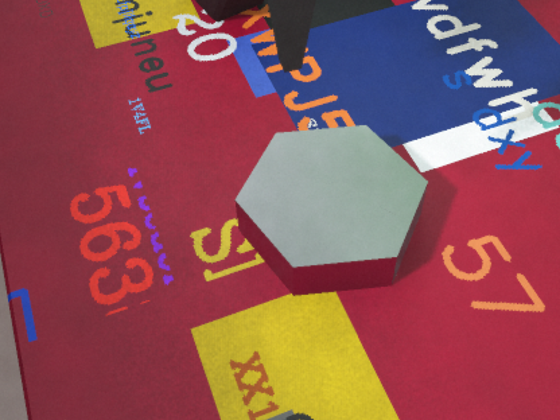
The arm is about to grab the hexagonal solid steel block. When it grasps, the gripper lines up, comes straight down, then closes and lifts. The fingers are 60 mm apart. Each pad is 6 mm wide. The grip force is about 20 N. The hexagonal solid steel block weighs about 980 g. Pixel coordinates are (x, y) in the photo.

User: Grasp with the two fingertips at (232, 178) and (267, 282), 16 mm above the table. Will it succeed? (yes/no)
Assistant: no
